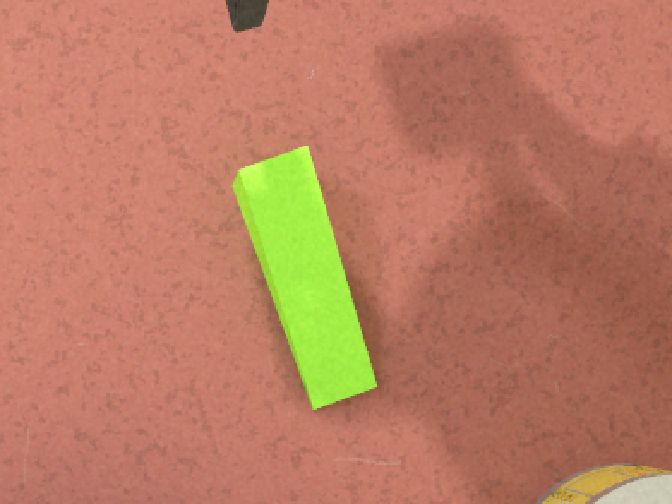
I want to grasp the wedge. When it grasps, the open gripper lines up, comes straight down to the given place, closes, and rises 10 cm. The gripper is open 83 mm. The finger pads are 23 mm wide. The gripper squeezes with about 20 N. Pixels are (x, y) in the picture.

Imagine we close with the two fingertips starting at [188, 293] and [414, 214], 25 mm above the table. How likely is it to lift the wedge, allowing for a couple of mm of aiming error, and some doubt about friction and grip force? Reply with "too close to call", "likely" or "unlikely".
unlikely
